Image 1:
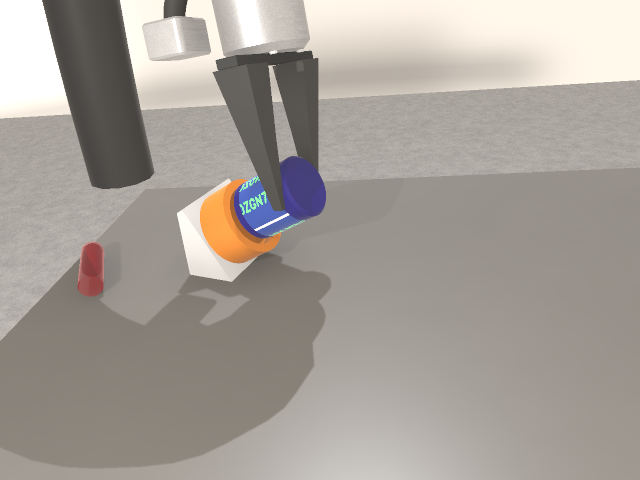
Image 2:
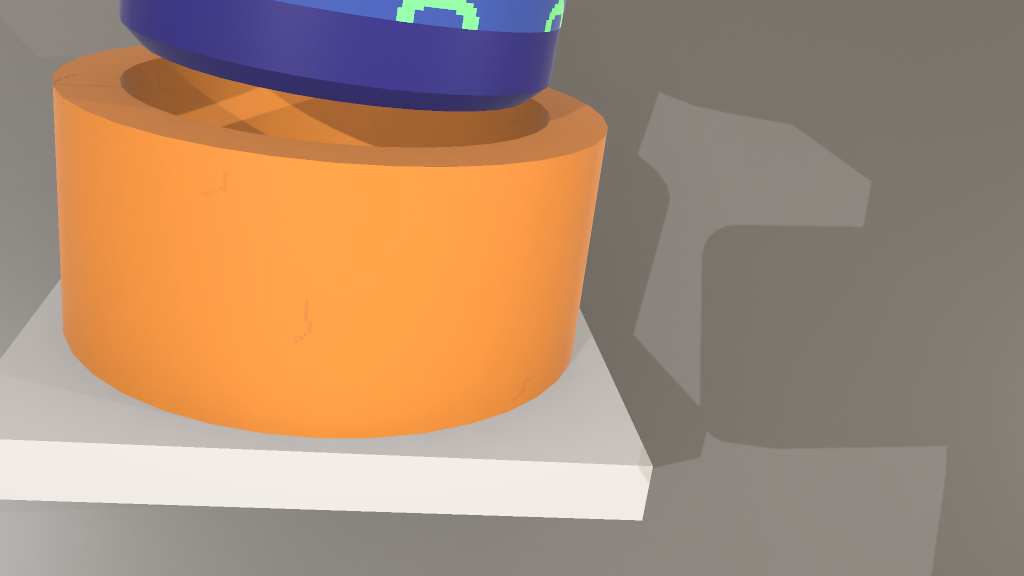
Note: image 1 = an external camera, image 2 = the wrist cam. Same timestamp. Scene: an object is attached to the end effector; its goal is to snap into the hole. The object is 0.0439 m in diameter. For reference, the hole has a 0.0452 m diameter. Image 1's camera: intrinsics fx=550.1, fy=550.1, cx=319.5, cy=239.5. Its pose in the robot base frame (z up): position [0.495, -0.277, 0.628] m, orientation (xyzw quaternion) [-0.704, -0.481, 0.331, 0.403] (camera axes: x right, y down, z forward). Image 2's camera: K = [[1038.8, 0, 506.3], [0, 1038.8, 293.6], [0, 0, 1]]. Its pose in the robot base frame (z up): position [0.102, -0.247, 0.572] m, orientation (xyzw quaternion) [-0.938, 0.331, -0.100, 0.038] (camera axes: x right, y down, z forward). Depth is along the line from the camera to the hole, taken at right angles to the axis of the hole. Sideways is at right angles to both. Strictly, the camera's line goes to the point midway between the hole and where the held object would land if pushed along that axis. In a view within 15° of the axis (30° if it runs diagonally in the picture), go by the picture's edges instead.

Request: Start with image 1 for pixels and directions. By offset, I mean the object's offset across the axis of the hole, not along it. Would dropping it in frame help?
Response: Yes

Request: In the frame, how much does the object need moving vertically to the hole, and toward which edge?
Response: 1.8 mm, toward the bottom edge

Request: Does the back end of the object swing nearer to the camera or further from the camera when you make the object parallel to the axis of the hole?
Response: further

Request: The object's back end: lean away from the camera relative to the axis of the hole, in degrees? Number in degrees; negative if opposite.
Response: -3.0
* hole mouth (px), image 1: (253, 214)
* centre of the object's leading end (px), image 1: (255, 211)
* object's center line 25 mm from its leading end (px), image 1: (278, 198)
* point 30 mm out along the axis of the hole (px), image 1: (282, 199)
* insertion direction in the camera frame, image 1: [-0.75, 0.35, 0.56]
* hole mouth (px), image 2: (342, 91)
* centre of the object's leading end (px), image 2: (341, 63)
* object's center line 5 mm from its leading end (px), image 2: (346, 15)
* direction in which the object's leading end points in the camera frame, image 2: [-0.17, 0.92, 0.35]
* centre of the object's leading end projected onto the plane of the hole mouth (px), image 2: (339, 94)
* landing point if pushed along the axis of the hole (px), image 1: (252, 212)
